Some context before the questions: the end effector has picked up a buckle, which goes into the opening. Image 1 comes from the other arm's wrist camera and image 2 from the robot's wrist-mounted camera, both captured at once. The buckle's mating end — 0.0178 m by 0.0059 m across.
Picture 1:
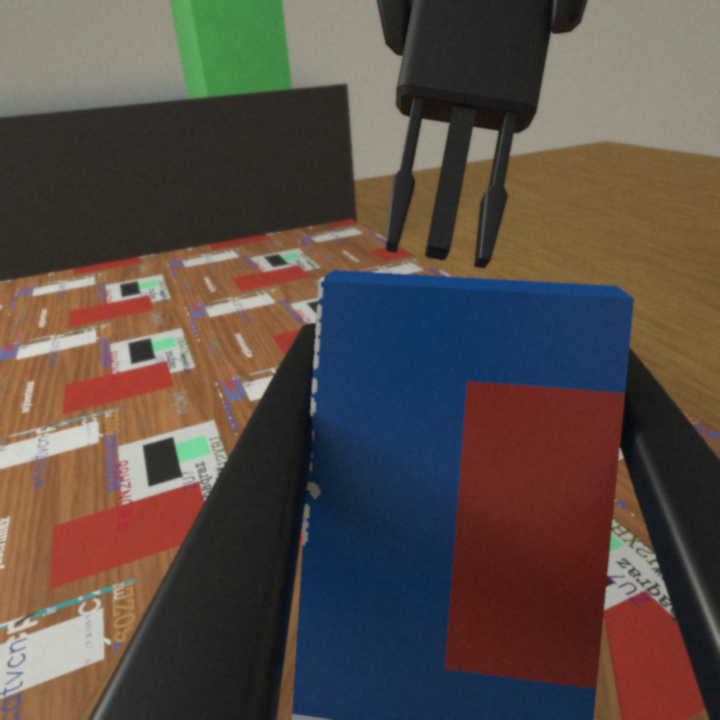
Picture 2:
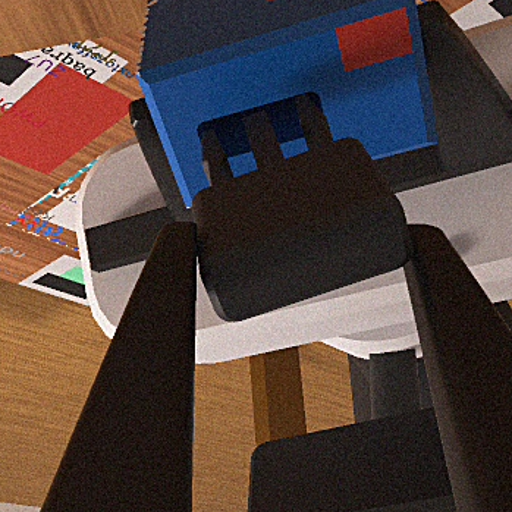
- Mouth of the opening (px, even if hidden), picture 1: (434, 281)
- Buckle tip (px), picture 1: (436, 255)
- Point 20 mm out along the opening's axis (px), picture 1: (444, 148)
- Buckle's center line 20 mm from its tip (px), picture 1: (459, 131)
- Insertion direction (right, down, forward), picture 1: [-0.07, 1.00, 0.06]
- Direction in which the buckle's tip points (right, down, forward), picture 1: [-0.19, 0.98, -0.05]
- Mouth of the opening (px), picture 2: (260, 127)
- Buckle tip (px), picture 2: (259, 130)
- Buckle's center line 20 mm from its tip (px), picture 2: (277, 183)
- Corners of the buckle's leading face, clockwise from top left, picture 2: (201, 132), (305, 92), (317, 129), (214, 167)
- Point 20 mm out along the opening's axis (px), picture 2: (267, 198)
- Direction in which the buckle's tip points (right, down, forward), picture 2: [0.00, -0.49, 0.87]
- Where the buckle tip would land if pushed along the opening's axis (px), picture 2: (258, 117)
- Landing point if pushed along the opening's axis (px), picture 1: (434, 282)
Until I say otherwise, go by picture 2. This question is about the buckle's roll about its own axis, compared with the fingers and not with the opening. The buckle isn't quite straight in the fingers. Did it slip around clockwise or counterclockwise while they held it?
It slipped around counterclockwise, 21 degrees.
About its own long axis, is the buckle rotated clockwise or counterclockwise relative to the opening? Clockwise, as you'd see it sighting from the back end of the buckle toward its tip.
Counterclockwise
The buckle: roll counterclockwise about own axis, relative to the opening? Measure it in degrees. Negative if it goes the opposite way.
3
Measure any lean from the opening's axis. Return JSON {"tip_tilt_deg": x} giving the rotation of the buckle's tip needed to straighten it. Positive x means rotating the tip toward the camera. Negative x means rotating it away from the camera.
{"tip_tilt_deg": 8}
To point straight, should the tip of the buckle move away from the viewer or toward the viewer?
toward
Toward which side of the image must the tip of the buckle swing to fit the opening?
Right
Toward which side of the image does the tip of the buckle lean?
Left
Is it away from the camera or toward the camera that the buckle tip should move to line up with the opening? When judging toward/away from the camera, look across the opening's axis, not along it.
Away
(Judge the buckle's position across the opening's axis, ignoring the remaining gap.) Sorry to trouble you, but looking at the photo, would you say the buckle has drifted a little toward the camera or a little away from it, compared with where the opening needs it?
toward
